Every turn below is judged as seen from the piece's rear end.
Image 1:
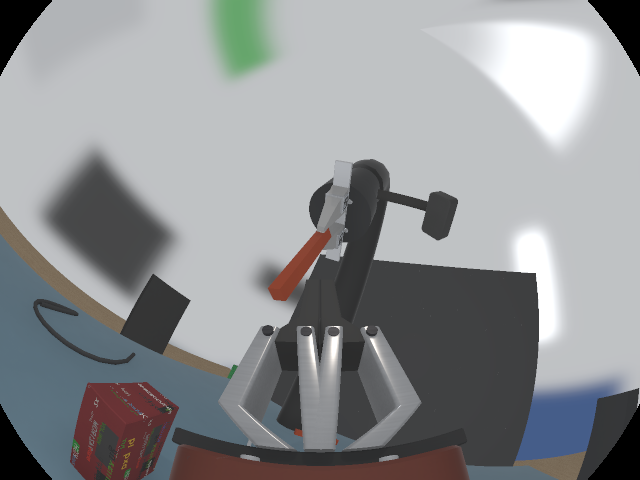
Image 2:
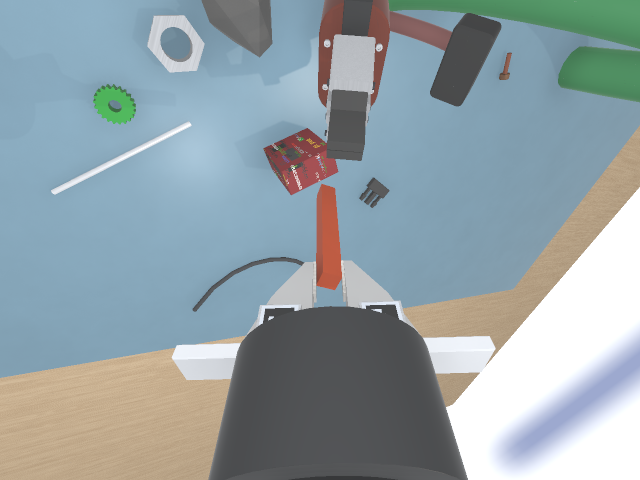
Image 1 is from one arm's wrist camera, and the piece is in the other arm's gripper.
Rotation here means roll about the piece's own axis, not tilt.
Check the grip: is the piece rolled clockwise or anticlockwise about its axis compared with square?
clockwise
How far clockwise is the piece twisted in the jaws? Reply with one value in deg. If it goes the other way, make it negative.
22
